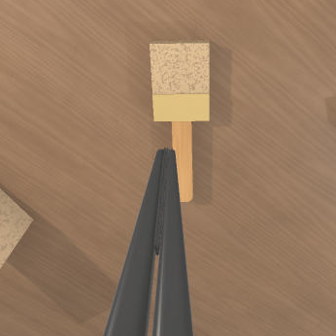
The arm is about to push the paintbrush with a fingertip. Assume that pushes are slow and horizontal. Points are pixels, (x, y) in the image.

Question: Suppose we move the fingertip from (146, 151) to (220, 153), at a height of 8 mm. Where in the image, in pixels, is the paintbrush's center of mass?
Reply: (181, 111)

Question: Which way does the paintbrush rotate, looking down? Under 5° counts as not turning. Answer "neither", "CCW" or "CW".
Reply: CCW
